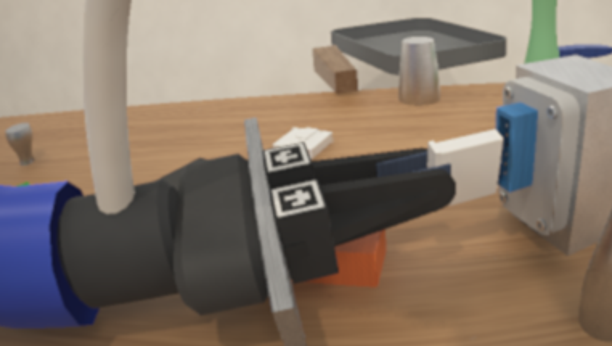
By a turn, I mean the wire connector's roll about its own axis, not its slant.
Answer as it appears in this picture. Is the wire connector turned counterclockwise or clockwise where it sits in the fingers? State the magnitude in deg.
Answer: 6° clockwise
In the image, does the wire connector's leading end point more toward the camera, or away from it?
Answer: Away
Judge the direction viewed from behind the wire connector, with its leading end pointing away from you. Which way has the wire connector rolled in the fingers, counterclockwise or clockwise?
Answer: Clockwise
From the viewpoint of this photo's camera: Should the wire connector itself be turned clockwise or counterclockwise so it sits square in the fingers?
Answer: Counterclockwise
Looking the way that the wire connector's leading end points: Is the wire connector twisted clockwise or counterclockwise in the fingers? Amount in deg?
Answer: 6° clockwise
